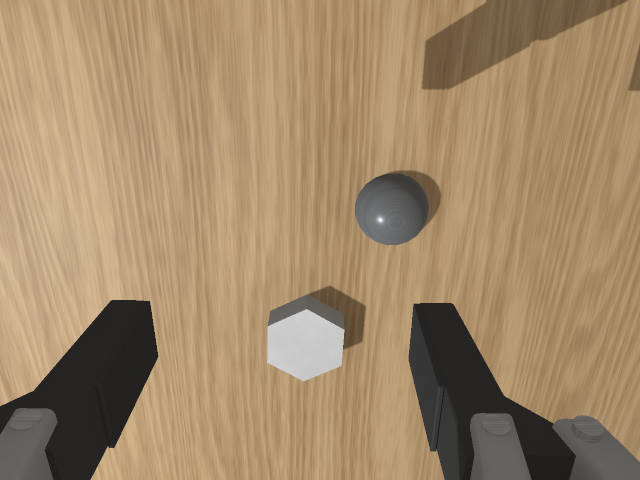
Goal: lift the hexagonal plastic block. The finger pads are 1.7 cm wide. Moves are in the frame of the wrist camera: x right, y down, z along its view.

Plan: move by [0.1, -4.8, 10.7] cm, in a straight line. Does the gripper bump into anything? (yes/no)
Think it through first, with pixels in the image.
Path of the gripper's tip: [282, 330] to [302, 184]
Height above the table: 11.1 cm to -0.7 cm
After 9.5 cm, a finger hits the dome at [393, 220].
Answer: yes

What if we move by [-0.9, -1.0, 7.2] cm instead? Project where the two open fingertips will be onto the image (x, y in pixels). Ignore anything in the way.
[191, 270] and [354, 271]

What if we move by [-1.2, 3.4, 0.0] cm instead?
[105, 465] and [361, 468]

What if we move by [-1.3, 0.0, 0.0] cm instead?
[103, 329] and [359, 331]
